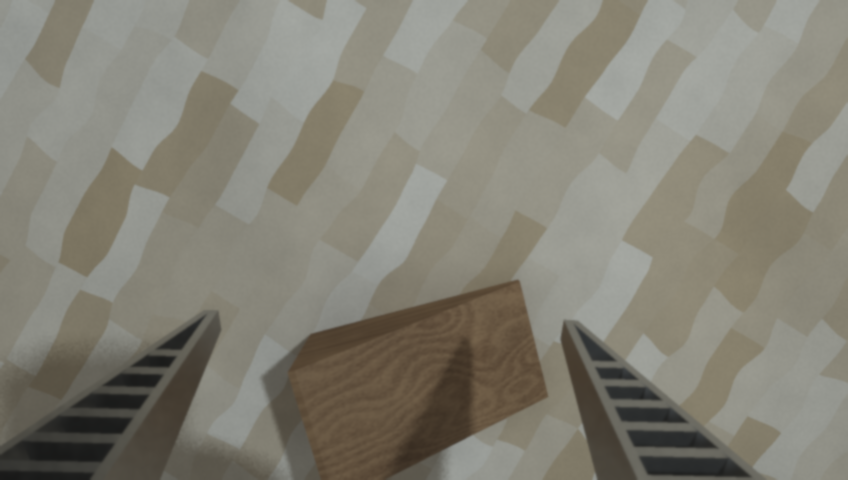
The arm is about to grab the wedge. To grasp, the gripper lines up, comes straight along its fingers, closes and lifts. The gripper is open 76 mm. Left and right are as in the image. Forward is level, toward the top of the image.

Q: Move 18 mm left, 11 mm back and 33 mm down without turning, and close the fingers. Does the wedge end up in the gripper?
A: No
